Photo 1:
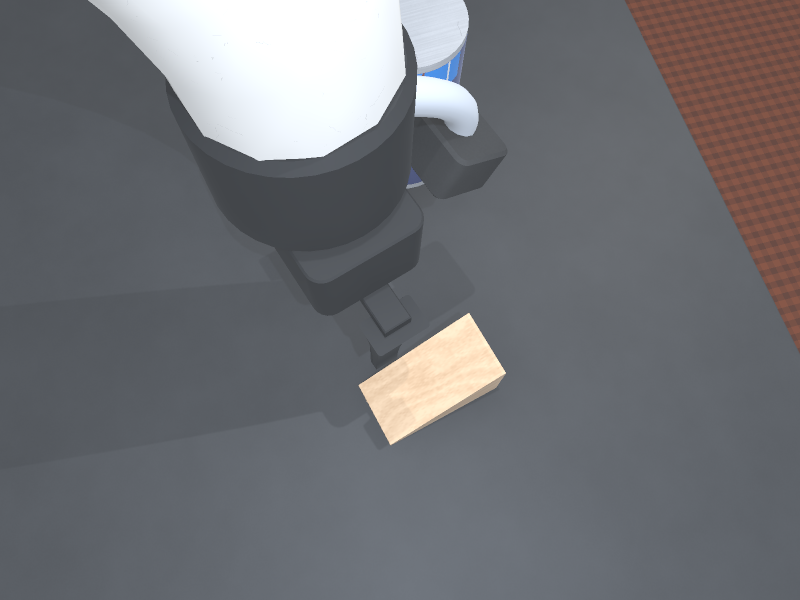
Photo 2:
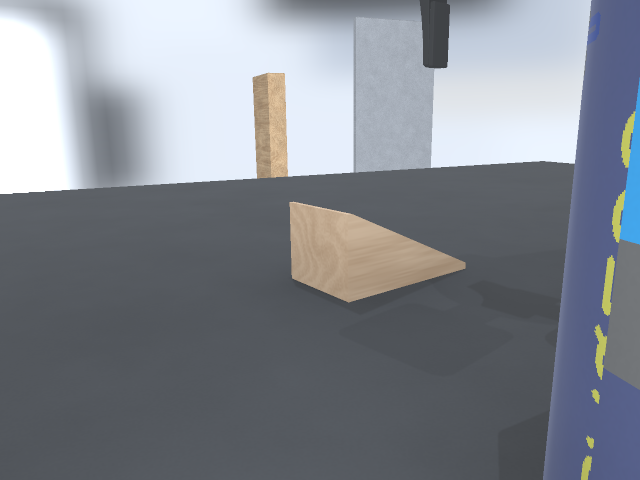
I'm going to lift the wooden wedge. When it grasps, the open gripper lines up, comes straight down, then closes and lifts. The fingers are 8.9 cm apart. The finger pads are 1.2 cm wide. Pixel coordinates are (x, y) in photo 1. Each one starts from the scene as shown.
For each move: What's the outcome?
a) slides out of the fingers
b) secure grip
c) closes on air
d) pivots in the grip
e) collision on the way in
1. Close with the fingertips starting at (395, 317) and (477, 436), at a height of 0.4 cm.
b
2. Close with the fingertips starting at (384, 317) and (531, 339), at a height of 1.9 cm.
a
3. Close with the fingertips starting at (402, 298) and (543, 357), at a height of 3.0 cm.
a
